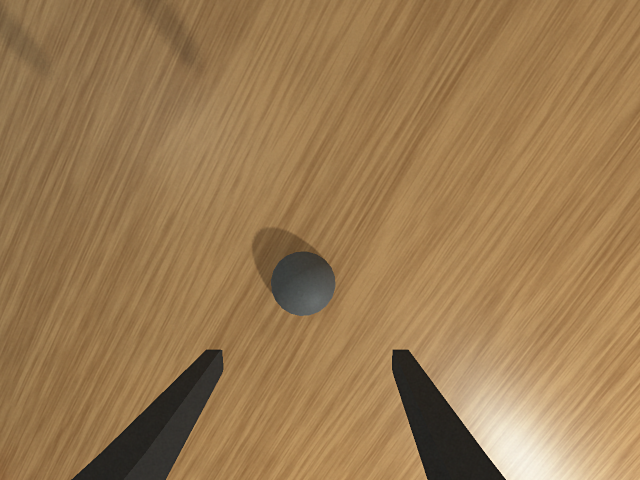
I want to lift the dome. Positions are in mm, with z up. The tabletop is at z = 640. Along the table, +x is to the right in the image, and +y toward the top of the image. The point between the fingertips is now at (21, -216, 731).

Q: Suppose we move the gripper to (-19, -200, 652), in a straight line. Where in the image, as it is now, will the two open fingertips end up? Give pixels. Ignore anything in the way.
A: (203, 271) and (309, 270)

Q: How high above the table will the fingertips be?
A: 12 mm

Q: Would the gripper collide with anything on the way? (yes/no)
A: yes

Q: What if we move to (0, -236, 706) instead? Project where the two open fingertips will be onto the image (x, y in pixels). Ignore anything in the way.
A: (202, 365) and (340, 365)

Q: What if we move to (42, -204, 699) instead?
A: (282, 303) and (421, 302)

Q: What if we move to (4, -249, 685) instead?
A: (224, 365) and (344, 365)
